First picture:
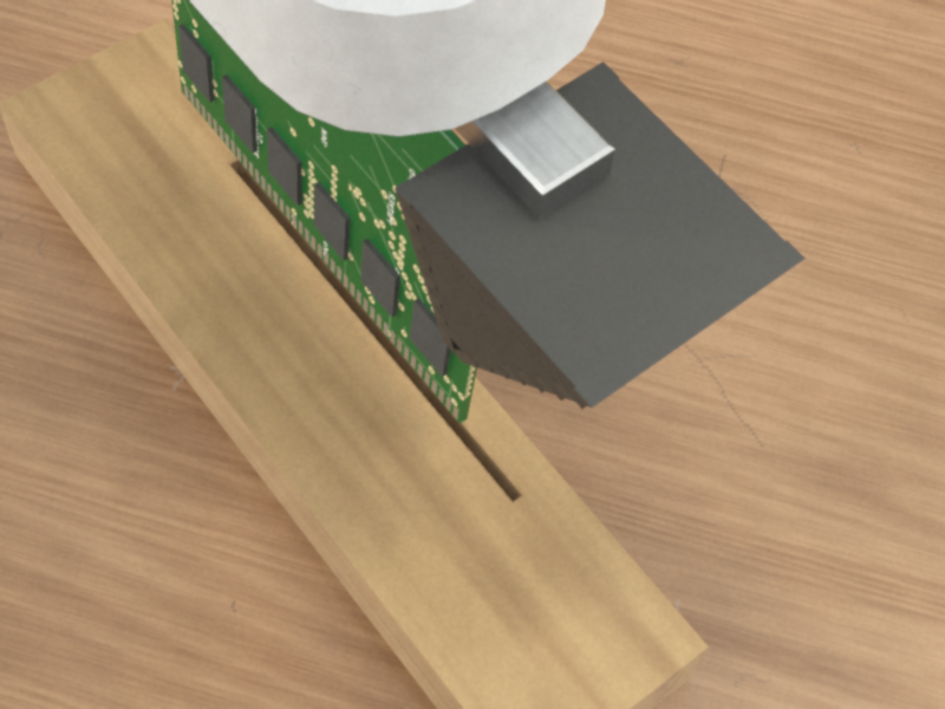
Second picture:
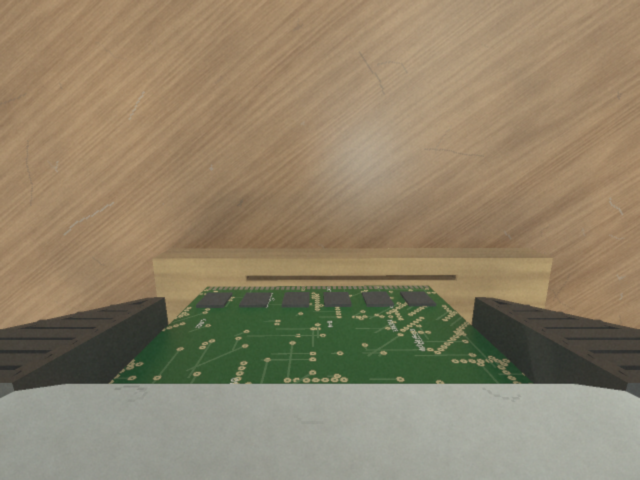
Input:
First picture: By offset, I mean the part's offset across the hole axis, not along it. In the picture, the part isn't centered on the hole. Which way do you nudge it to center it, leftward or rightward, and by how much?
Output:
Rightward, 8.8 mm
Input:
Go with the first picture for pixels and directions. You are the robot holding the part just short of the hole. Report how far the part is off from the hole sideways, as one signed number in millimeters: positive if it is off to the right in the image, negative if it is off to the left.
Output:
-8.8 mm
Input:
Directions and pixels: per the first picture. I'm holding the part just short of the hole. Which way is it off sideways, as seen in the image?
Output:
Left.
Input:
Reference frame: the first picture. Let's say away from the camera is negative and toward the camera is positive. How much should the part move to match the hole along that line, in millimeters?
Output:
+10.9 mm
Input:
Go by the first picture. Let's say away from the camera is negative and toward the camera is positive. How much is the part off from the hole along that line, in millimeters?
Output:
-10.9 mm
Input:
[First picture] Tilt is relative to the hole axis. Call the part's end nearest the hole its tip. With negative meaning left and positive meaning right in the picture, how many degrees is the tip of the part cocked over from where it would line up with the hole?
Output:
-2°
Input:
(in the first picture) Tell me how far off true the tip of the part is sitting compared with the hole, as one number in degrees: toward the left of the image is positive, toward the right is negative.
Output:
2°
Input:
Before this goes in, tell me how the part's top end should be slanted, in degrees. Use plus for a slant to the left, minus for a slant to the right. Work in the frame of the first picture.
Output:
+2°
